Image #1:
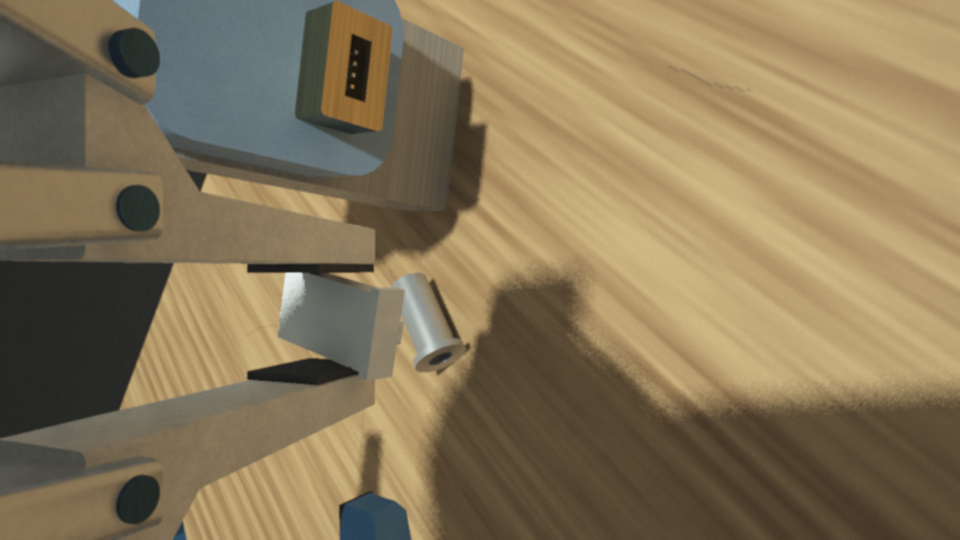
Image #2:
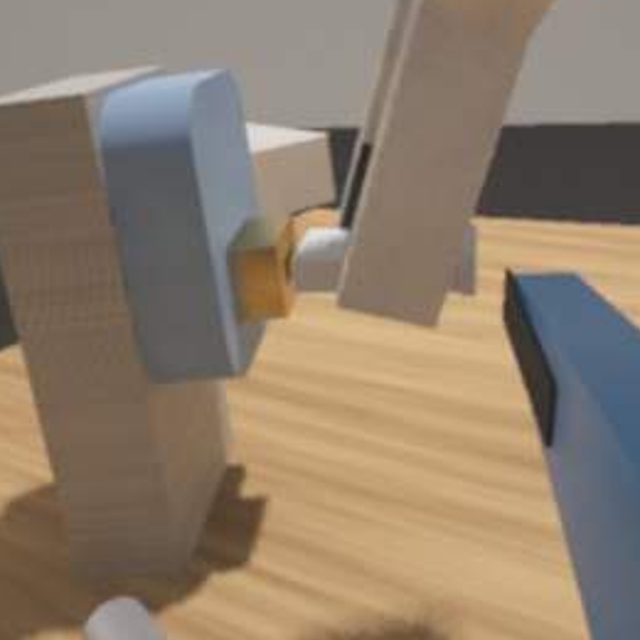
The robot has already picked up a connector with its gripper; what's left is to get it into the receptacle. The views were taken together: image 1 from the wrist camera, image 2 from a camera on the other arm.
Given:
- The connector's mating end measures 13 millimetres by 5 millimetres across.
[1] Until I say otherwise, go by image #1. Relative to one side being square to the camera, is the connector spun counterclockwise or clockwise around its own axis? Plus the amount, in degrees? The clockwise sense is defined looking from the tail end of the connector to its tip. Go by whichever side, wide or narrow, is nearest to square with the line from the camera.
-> 17° counterclockwise

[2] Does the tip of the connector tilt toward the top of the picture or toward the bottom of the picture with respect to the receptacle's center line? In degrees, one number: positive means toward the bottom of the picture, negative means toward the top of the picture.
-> -6

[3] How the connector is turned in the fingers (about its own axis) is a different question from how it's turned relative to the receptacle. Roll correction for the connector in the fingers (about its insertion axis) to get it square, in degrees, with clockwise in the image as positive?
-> -2°

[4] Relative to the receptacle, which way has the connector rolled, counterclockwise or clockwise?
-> Counterclockwise

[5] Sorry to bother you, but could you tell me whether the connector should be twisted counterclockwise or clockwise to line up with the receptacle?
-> Clockwise

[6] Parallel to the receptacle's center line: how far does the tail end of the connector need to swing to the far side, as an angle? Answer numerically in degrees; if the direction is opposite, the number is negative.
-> -3

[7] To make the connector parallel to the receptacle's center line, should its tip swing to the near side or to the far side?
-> Far side

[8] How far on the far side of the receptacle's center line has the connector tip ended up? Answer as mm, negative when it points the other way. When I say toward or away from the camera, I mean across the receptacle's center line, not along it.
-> -26.7

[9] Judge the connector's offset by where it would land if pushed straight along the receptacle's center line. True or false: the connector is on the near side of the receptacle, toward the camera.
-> True

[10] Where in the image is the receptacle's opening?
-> (358, 68)

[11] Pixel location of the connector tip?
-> (292, 301)

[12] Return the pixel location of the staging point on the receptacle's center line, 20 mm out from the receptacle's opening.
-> (420, 54)

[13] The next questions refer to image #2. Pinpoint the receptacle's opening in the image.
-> (290, 263)

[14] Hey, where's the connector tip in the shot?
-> (300, 259)

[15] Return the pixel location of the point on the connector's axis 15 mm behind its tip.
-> (401, 259)

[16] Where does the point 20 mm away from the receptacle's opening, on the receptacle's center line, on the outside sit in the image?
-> (384, 253)

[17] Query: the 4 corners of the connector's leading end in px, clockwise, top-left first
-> (308, 229), (310, 259), (292, 292), (289, 259)

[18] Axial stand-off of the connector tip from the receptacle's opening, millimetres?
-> 11.1 mm

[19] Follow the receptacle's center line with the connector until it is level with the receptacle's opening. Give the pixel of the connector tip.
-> (227, 267)

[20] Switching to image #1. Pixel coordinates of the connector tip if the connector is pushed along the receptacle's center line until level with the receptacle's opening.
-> (263, 295)
